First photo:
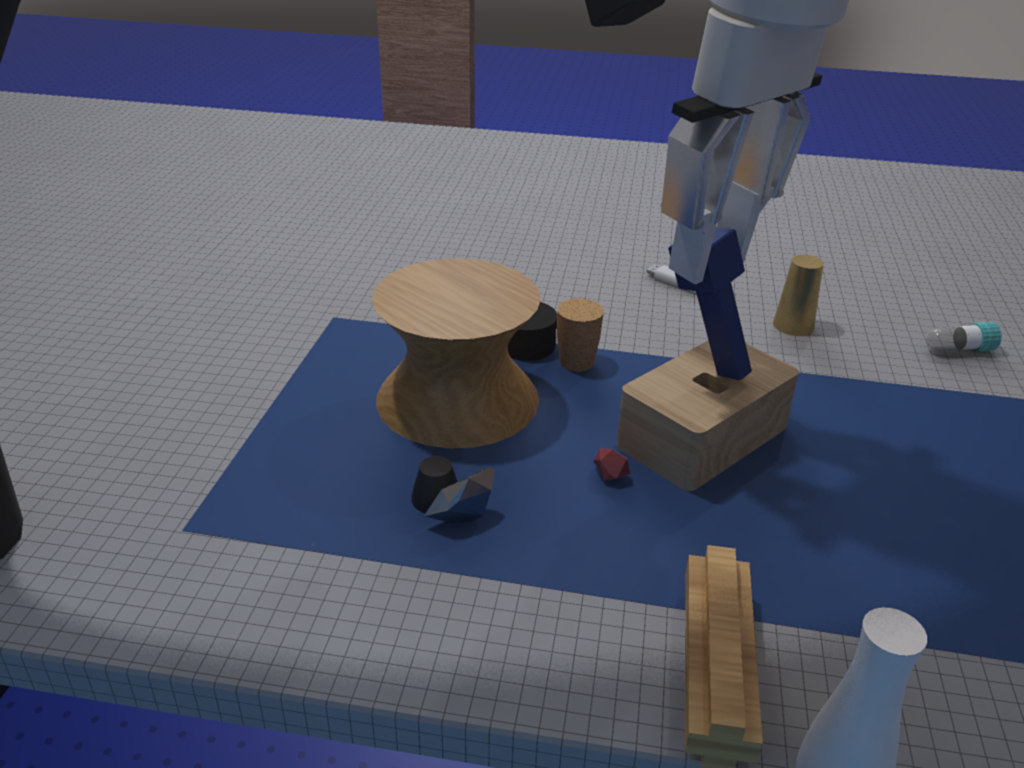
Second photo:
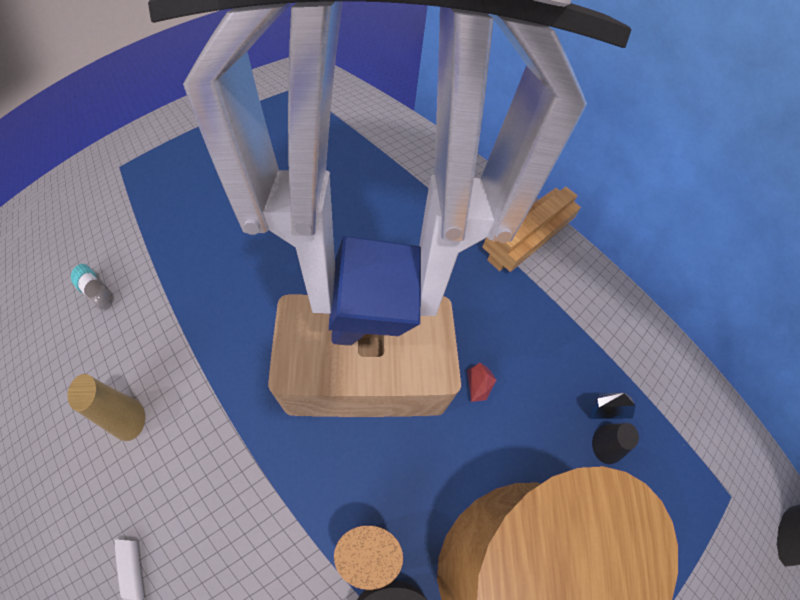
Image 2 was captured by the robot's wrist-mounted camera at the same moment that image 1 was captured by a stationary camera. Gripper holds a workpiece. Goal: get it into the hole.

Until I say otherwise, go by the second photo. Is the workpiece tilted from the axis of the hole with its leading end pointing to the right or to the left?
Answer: left

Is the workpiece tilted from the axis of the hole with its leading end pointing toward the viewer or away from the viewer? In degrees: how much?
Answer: 17.8° away

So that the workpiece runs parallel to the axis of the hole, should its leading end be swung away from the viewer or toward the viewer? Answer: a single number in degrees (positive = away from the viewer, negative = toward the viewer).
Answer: -17.8

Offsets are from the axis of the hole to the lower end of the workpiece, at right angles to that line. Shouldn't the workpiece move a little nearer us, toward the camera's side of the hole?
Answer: Yes

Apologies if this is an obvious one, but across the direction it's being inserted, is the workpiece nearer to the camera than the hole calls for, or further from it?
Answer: further

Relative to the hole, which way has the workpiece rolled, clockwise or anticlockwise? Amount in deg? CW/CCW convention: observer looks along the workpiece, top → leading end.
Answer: 1.4° clockwise

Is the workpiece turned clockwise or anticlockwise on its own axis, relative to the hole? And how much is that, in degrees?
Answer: 1.4° clockwise
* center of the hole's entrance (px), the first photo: [711, 382]
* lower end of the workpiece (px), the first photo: [734, 372]
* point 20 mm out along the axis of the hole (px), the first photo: [715, 356]
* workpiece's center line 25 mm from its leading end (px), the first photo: [726, 338]
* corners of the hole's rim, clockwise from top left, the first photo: [690, 379], [704, 371], [732, 386], [718, 394]
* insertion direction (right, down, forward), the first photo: [-0.02, 0.83, 0.56]
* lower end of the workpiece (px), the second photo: [343, 327]
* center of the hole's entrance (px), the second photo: [371, 339]
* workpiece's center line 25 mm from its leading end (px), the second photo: [350, 318]
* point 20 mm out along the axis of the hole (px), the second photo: [371, 322]
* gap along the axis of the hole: 4.1 mm
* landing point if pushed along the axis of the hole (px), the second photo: [344, 330]
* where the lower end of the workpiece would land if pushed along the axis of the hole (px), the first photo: [733, 377]

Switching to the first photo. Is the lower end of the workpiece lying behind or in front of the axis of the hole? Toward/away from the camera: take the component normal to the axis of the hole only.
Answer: behind

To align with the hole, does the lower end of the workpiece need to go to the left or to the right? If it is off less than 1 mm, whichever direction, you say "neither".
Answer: left
